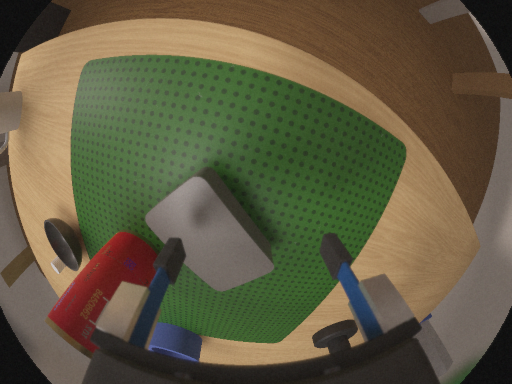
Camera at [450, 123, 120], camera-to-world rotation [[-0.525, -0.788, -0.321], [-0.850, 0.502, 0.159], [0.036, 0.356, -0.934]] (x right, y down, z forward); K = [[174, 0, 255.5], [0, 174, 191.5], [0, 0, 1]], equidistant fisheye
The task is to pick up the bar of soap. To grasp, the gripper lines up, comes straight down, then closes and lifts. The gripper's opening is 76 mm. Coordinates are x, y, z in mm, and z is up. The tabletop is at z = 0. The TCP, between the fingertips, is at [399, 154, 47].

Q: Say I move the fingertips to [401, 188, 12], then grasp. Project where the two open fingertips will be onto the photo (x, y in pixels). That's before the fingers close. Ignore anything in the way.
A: [167, 233] and [262, 234]

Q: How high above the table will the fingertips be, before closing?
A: 12 mm

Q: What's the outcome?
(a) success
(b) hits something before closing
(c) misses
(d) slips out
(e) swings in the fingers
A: a
